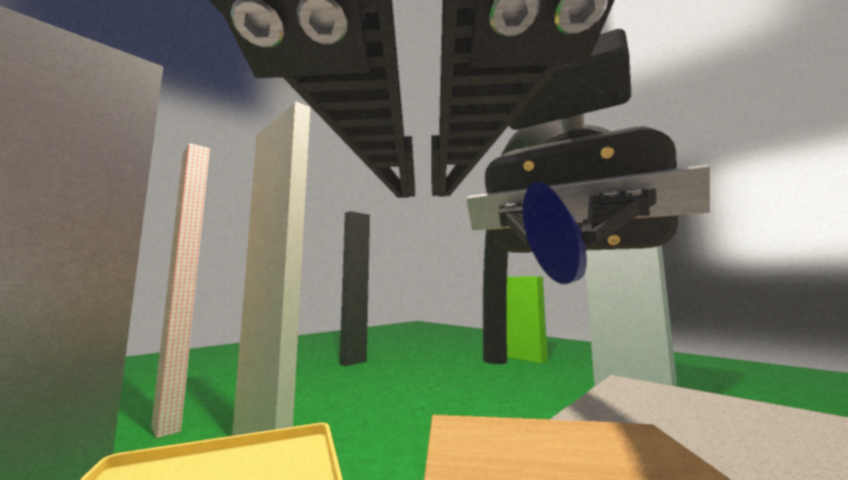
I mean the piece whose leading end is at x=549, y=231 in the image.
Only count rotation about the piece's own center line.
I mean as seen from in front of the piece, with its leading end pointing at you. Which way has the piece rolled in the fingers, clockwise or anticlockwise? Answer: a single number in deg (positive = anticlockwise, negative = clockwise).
14
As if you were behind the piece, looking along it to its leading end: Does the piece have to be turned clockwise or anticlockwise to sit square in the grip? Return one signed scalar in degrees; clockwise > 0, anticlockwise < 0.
-14
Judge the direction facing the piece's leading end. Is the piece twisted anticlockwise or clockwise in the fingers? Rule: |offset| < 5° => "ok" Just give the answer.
Anticlockwise
